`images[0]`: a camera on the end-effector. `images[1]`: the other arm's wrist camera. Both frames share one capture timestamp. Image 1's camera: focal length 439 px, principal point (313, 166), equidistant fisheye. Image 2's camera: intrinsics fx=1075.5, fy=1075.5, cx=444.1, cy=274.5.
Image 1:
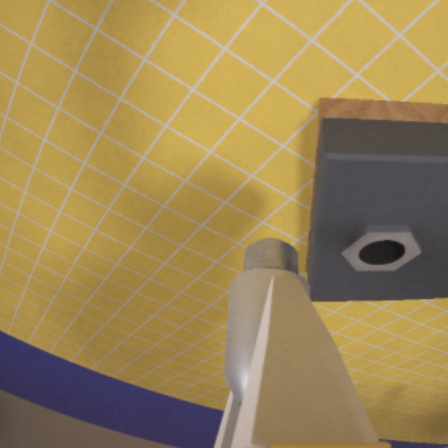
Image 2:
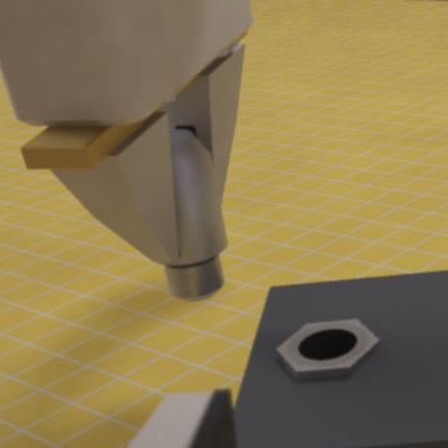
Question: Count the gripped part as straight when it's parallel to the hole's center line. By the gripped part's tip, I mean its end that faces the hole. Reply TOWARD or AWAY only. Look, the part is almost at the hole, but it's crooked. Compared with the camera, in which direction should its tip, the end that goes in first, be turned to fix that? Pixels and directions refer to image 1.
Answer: TOWARD
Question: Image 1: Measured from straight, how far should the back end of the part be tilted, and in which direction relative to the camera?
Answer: 3°, away from the camera
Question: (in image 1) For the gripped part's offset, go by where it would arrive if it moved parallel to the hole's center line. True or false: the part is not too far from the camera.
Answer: True
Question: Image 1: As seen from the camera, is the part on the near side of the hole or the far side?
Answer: near
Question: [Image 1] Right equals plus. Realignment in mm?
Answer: 35.5 mm
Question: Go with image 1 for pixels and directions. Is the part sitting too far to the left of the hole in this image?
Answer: Yes
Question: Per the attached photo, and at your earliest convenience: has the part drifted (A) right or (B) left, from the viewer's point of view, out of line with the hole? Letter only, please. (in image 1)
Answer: B
